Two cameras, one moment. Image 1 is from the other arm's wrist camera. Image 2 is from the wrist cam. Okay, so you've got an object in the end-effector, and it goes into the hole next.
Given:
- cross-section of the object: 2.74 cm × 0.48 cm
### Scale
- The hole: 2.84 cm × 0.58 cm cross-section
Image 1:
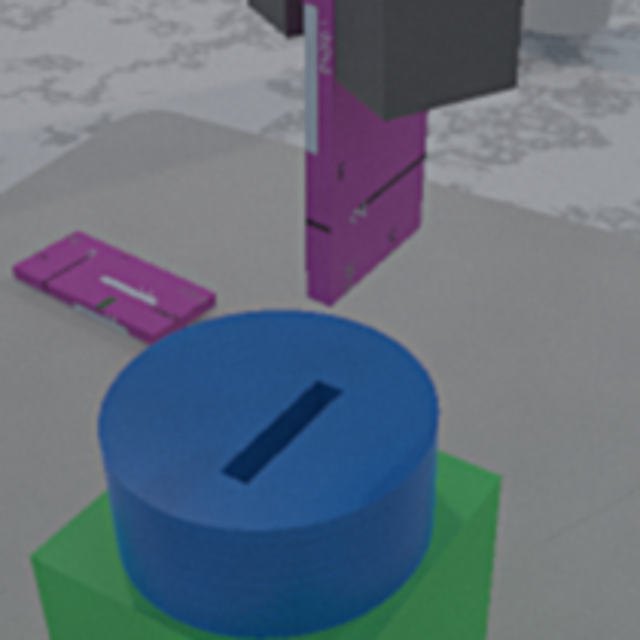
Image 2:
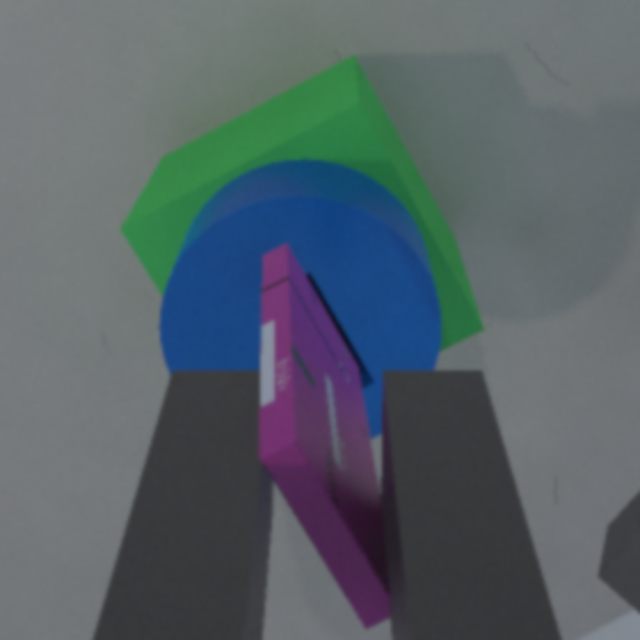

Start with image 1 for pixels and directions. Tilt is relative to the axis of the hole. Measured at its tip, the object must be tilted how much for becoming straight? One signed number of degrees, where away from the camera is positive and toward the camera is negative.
-3°
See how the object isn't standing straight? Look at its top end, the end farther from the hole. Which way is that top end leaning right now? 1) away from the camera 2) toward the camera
2
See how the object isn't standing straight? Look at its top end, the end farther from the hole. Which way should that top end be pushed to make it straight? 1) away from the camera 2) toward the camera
1
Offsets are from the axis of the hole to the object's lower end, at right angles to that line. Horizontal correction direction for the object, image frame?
left
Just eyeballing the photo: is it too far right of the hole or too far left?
It's too far right.
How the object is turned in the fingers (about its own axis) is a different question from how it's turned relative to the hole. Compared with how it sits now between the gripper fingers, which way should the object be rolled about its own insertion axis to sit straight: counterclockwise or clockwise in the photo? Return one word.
clockwise
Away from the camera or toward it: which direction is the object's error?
Away from the camera.
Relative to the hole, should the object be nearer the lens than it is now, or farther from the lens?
Nearer
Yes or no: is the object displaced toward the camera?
No
